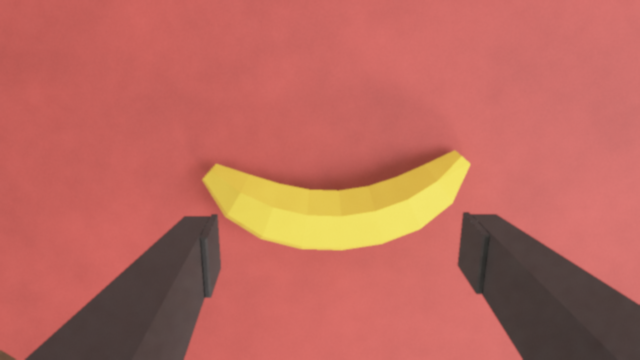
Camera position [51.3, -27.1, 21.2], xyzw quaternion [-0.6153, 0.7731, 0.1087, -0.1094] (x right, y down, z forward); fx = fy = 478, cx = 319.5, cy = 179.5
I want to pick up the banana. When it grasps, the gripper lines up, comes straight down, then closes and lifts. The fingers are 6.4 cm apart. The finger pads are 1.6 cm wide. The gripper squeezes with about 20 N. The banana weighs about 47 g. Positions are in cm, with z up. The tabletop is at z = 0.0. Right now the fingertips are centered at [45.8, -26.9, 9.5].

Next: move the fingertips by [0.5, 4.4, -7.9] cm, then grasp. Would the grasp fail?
Yes.

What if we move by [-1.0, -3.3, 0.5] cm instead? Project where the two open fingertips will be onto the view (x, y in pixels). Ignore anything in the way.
[351, 256] and [595, 254]

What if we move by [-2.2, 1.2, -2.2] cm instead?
[215, 279] and [412, 277]

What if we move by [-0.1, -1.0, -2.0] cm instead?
[263, 209] and [471, 207]

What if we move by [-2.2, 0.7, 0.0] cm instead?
[217, 317] and [445, 313]

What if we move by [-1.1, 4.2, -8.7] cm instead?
[168, 201] and [311, 200]

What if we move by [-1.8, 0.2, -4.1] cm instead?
[248, 238] and [425, 237]
